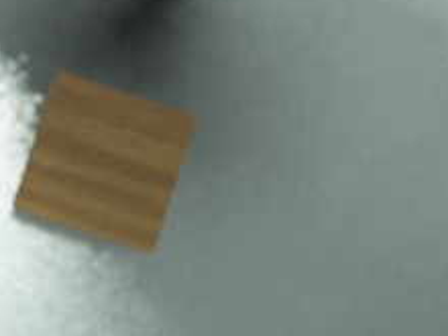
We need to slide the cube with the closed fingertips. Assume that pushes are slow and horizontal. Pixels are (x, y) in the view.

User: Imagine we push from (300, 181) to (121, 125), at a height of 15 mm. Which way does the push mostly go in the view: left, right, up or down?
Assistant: left

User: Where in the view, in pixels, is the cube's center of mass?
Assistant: (99, 164)

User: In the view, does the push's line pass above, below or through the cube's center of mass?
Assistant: Above it

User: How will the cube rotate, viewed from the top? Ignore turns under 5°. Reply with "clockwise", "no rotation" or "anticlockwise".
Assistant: anticlockwise
